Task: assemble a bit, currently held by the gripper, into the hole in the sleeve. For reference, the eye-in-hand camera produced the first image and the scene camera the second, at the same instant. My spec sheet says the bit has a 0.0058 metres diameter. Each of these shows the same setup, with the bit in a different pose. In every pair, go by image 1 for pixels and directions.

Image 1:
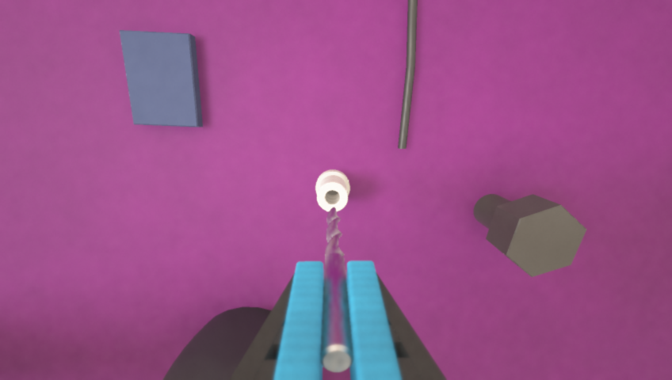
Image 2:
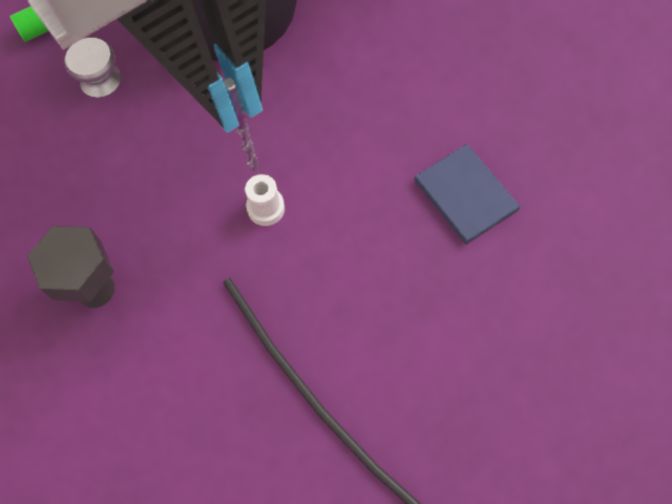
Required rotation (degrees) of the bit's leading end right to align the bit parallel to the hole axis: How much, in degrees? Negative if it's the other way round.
1
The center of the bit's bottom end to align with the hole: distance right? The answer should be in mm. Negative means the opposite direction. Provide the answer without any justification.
-0.7
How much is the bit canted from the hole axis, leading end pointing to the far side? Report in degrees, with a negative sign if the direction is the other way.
0
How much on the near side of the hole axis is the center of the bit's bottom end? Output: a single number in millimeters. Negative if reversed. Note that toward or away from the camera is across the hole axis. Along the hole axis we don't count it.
0.3
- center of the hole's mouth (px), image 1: (332, 197)
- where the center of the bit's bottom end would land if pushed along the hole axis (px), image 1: (333, 197)

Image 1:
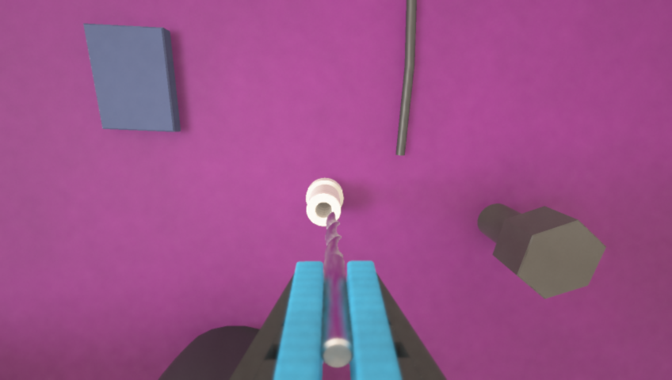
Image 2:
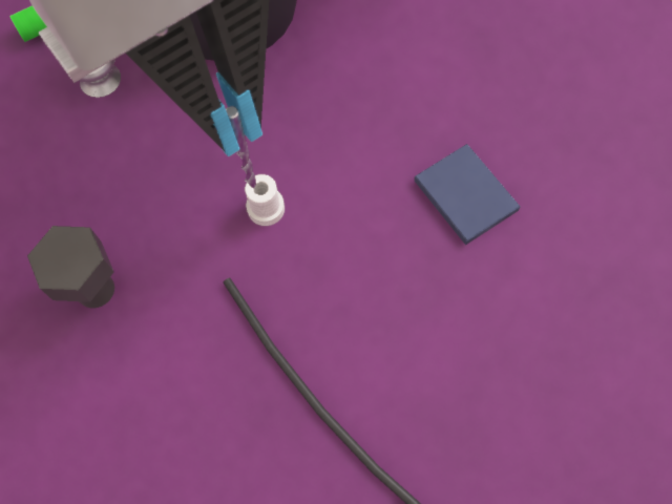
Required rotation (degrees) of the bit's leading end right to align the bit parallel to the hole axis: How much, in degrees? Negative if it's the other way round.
0
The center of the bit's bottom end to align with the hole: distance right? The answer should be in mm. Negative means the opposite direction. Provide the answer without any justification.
-4.2
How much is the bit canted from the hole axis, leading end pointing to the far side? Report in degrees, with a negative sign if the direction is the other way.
3
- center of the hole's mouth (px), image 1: (323, 210)
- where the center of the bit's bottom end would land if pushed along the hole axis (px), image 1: (332, 210)

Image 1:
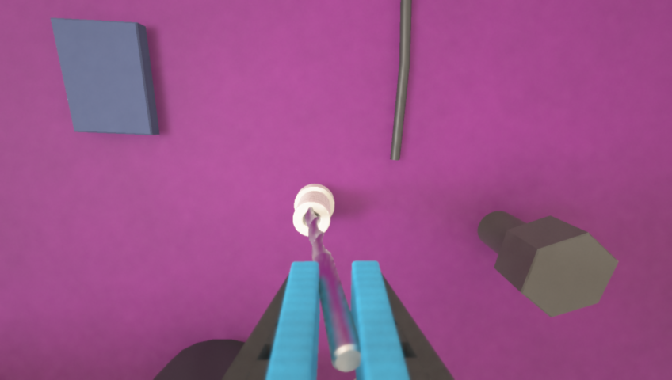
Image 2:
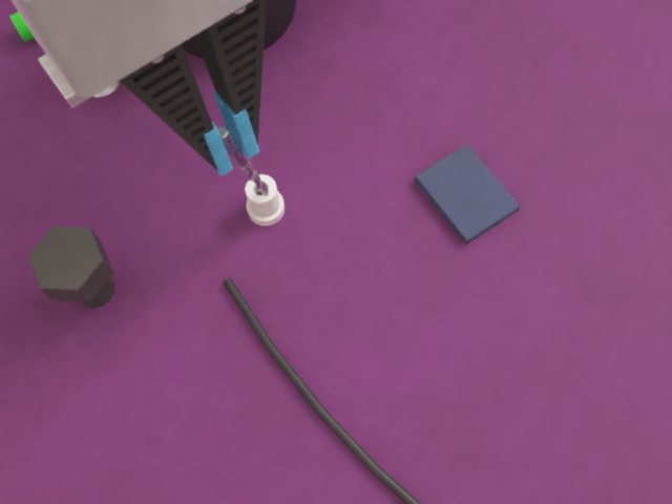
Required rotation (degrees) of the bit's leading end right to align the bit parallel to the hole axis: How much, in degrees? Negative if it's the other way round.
9
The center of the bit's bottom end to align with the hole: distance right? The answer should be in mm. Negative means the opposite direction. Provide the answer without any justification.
1.0
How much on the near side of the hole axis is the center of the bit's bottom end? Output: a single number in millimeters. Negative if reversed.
3.5
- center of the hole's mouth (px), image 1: (311, 220)
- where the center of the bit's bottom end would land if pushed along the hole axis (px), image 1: (310, 212)

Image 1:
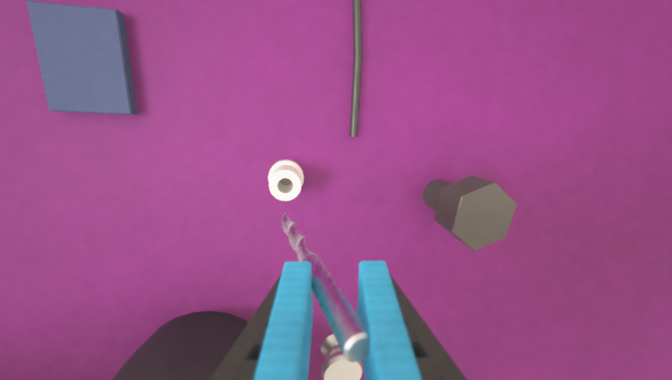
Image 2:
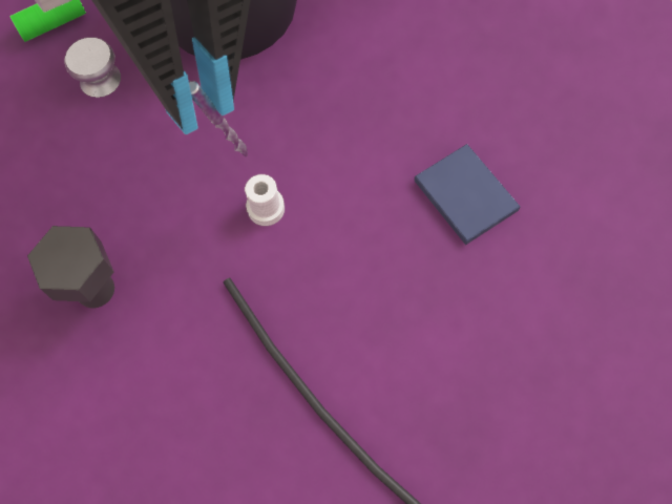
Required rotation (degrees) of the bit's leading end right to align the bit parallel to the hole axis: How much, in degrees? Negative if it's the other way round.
11
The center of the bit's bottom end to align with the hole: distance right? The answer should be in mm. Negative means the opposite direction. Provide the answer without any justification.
-1.4
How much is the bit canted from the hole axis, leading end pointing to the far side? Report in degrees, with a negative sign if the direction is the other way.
3
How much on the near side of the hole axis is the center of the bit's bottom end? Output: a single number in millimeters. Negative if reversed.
-8.4
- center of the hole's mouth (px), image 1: (285, 185)
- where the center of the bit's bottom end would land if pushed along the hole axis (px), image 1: (286, 201)

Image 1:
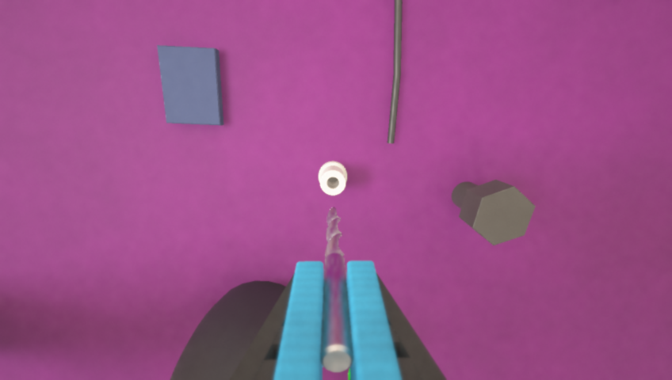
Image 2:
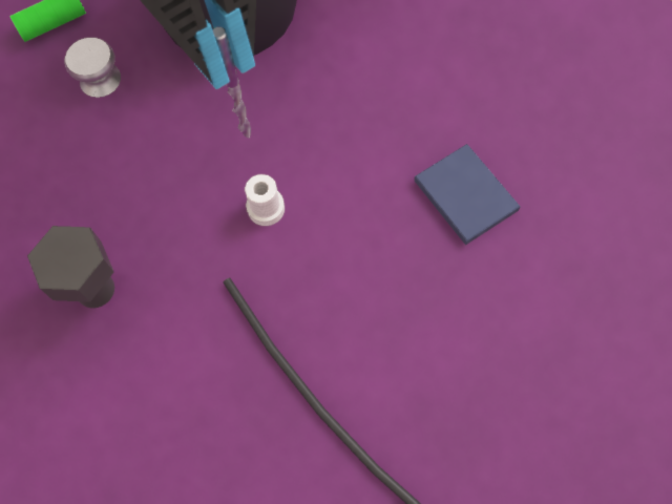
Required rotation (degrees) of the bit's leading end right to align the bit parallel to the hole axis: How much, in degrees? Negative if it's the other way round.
0
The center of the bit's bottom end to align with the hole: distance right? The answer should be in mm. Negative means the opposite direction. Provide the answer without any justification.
0.0
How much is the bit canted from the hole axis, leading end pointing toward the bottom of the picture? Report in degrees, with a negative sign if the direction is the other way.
0
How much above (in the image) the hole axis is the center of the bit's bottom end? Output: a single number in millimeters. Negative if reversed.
0.0
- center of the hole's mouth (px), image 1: (333, 183)
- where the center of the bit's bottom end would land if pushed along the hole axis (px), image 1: (333, 183)
